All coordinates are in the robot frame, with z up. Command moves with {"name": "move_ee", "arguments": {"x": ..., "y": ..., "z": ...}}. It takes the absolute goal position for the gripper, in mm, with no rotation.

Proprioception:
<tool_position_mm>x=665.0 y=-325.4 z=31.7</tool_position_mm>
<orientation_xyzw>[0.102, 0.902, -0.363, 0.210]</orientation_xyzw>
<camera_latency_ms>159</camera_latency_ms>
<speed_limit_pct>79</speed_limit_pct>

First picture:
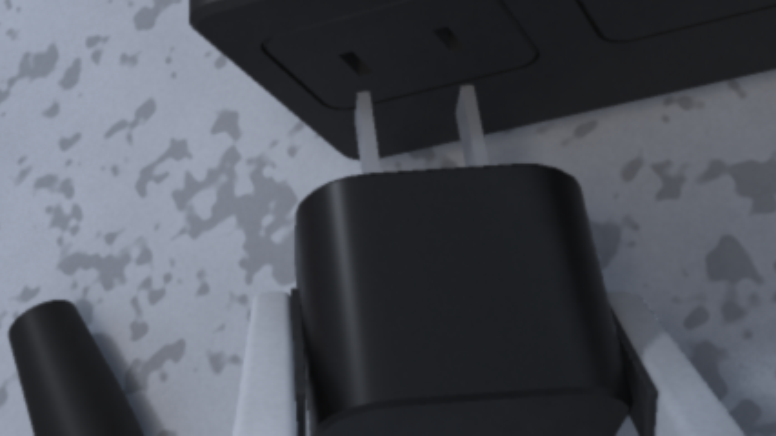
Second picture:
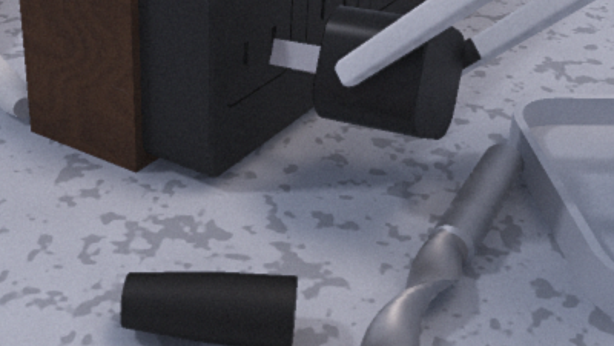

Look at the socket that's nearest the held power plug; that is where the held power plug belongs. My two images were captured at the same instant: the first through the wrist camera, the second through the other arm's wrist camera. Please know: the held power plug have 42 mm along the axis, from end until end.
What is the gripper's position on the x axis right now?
665.0 mm
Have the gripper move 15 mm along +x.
{"name": "move_ee", "arguments": {"x": 680.0, "y": -325.4, "z": 31.7}}
